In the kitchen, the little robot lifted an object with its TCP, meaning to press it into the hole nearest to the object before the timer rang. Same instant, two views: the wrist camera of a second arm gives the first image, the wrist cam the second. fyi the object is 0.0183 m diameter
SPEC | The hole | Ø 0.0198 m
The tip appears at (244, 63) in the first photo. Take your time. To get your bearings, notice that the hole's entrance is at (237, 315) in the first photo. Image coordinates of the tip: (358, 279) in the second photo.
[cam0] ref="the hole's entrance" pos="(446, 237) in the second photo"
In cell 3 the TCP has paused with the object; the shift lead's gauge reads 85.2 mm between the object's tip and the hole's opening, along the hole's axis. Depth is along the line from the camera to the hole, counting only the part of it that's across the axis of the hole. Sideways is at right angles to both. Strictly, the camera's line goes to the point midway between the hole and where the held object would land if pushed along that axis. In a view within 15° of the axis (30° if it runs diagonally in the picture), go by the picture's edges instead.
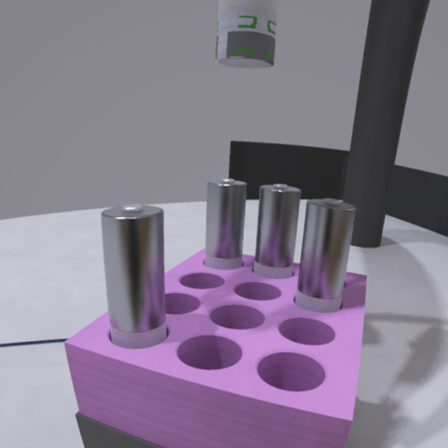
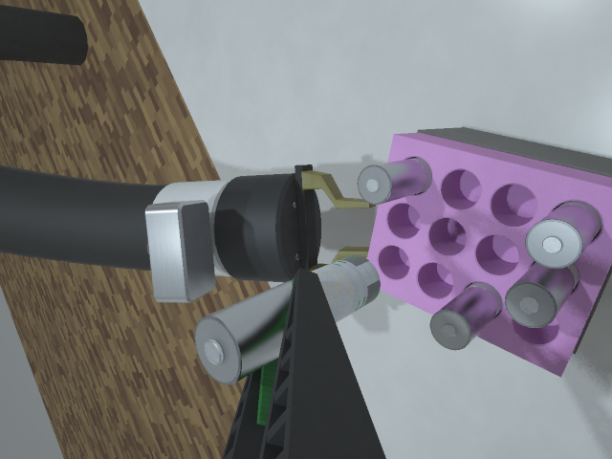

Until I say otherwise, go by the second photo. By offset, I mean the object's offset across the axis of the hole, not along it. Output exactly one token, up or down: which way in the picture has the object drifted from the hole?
up
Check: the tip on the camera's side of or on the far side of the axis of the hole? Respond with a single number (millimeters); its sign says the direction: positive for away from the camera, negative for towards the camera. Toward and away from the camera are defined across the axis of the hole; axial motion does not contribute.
-4
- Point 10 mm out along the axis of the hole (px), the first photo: (239, 289)
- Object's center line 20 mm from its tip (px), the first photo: (248, 6)
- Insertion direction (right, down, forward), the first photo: [-0.06, 0.90, 0.42]
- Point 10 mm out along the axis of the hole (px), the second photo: (438, 241)
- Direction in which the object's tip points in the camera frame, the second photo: [0.64, -0.19, 0.74]
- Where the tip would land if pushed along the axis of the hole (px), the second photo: (451, 232)
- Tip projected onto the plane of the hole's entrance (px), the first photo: (230, 311)
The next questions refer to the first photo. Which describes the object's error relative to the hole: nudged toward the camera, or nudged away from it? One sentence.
It's nudged away from the camera.
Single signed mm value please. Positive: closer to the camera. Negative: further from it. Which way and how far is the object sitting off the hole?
-3
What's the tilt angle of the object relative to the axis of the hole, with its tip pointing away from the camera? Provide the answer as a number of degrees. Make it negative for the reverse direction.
0.0
